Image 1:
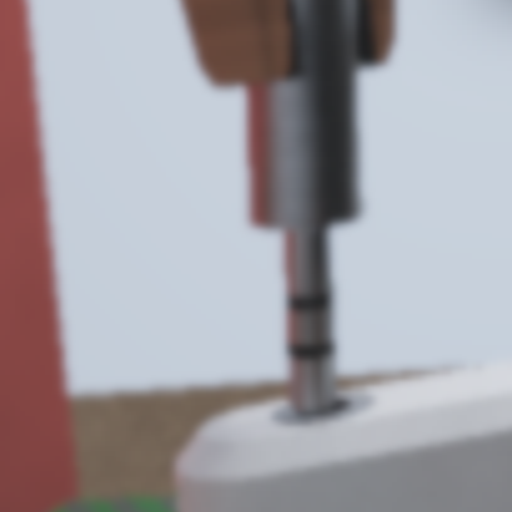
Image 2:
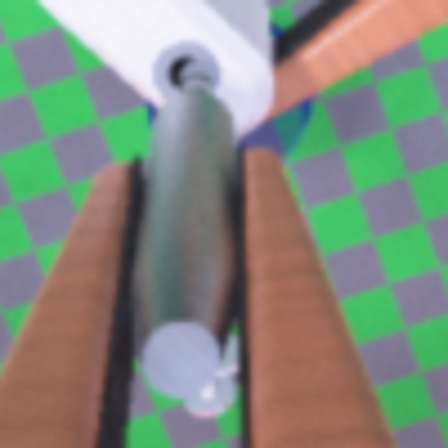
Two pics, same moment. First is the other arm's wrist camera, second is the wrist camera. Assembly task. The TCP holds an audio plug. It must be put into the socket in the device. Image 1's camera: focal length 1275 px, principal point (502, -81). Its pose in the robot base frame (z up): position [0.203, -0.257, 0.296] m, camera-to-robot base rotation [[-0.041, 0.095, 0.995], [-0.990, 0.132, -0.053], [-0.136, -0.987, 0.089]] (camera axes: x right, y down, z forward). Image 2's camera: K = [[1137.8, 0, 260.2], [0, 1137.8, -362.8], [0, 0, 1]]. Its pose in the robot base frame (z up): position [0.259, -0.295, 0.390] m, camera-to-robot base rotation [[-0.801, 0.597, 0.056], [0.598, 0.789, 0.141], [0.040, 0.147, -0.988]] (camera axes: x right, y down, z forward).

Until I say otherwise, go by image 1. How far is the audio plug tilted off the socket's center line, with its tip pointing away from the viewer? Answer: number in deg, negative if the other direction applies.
4
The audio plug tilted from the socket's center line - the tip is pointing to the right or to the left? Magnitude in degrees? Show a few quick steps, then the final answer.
Tip at (313, 409)
30 mm back along its center line: (299, 2)
If it were straight, that would be at (271, 4)
The difference has a component of 27.3 px to the right
At about 13.4 px/mm, that's 27.3 / 13.4 = 2.0 mm
Its tail end leans asin(2.0 / 30) = 4° that way, so its tip points to the left
Answer: 4 degrees left
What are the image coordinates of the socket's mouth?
(323, 408)
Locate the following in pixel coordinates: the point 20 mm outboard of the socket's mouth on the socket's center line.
(295, 138)
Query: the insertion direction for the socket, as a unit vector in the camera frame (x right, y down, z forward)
[0.12, 0.99, -0.09]
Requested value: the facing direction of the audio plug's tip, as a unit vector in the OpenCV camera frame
[0.04, 1.00, -0.03]
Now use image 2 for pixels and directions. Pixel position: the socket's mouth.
(186, 73)
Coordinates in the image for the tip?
(197, 73)
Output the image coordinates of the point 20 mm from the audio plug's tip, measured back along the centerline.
(192, 161)
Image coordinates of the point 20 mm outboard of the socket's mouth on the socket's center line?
(179, 180)
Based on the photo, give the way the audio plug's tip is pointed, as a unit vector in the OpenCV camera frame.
[-0.03, -0.04, 1.00]
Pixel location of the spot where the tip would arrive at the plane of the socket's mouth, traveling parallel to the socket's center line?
(197, 72)
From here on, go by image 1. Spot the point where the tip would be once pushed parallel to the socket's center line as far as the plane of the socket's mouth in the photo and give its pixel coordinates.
(313, 413)
